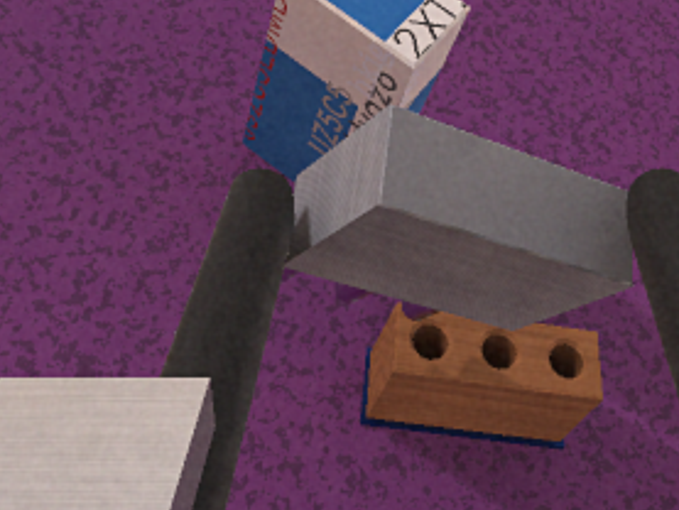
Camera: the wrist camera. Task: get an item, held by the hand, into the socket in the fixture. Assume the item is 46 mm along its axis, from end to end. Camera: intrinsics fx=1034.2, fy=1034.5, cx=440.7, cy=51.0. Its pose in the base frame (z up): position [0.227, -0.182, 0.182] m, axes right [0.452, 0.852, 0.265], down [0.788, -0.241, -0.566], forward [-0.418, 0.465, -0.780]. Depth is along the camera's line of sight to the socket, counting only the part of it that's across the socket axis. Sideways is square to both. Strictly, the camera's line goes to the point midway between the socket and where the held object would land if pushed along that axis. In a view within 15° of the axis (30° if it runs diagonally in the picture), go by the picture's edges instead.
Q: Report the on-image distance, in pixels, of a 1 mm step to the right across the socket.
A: 6.1
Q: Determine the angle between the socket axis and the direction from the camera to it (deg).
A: 30 degrees
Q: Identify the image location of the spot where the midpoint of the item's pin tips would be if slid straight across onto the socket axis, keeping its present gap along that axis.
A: (522, 320)
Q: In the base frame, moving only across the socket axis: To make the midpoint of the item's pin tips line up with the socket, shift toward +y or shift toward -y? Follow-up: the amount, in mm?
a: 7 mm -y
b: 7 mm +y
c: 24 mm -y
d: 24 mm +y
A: d
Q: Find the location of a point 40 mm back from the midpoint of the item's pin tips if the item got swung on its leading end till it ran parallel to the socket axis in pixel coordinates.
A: (411, 144)
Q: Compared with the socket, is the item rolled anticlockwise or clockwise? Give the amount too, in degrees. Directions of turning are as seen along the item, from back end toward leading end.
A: 0 degrees
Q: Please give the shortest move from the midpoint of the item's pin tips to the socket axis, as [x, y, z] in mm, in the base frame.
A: [15.5, 24.0, 0.1]
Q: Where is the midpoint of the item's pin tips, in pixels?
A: (347, 287)
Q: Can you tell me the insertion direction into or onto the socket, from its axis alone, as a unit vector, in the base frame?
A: [0.06, -0.04, -1.00]
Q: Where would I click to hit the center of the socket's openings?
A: (500, 349)
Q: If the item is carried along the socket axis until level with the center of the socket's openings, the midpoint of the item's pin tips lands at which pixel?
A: (333, 319)
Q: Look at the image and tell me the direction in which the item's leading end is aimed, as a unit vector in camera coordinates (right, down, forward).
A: [-0.52, 0.41, 0.75]
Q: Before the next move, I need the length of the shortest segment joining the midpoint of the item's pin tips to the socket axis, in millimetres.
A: 29 mm
